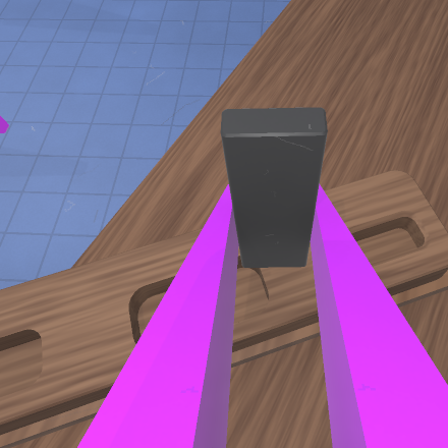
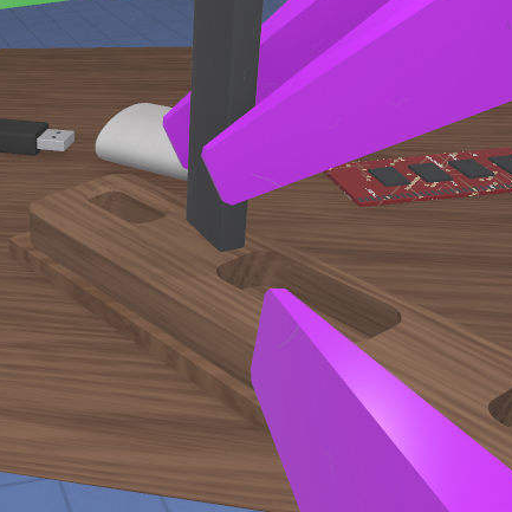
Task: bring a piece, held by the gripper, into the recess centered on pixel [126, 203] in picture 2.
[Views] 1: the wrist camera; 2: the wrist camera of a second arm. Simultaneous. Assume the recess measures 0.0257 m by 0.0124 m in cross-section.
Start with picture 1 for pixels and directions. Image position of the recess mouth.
(387, 237)
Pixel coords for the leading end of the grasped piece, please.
(274, 257)
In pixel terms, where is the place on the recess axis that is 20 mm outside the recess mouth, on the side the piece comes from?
(401, 209)
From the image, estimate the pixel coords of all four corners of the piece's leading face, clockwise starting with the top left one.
(243, 248), (304, 247), (305, 266), (243, 267)
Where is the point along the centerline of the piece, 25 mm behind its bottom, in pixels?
(274, 220)
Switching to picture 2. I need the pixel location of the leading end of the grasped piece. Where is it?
(214, 233)
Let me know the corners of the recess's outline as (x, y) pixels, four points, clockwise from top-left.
(84, 195), (115, 184), (170, 211), (137, 223)
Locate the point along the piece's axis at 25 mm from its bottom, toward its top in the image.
(219, 143)
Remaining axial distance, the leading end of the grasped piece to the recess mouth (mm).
6.5 mm
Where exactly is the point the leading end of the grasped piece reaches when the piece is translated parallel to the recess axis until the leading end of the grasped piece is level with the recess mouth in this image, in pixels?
(212, 255)
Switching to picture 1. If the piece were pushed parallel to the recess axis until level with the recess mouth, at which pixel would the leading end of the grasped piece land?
(274, 265)
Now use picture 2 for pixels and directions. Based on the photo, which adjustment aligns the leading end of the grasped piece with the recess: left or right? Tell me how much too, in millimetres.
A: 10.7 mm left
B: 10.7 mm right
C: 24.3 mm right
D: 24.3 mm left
D
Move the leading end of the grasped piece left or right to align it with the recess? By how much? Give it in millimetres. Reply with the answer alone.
24.3 mm left
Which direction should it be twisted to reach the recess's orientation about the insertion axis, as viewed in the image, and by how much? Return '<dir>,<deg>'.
counterclockwise,18
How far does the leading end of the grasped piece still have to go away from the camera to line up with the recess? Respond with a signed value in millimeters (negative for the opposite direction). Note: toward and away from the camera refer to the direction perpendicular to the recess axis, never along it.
32.0
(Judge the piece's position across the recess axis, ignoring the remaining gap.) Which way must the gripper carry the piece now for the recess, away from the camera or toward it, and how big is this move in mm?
Away from the camera, 32.0 mm.
